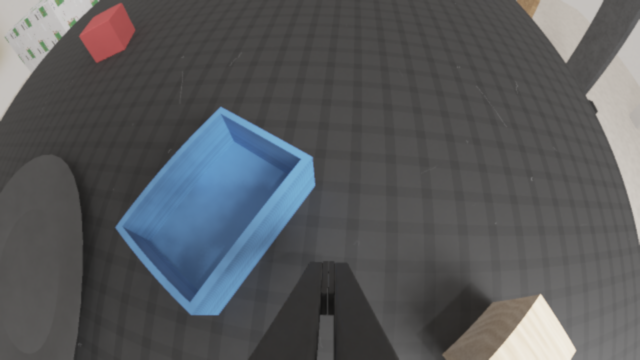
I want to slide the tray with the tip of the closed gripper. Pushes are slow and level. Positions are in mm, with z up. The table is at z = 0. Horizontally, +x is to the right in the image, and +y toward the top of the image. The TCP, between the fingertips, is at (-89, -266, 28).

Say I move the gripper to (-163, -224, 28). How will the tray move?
It slides along with almost no turn.

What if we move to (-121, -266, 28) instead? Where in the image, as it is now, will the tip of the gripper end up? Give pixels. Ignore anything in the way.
(257, 269)

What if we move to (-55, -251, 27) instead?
(397, 238)

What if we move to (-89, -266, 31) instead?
(326, 270)

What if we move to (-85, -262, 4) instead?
(333, 269)

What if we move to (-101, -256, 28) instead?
(301, 250)

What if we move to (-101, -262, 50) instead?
(296, 253)

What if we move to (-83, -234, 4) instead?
(338, 221)
